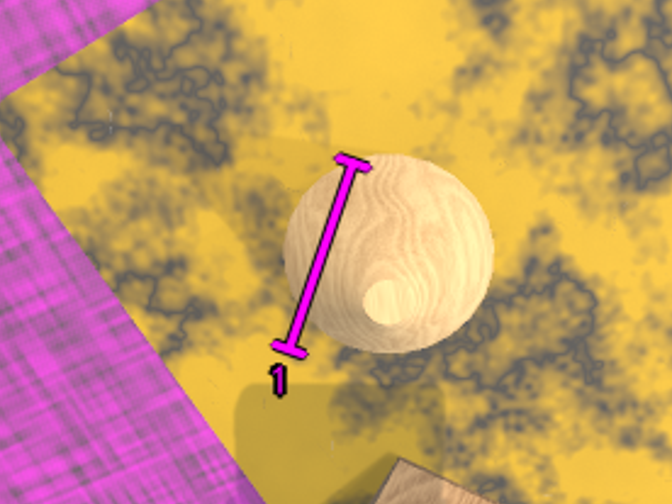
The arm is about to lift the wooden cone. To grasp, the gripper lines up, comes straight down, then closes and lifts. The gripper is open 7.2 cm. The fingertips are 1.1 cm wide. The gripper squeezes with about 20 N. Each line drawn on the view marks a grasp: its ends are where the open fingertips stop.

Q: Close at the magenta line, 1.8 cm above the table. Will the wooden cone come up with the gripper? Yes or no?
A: No
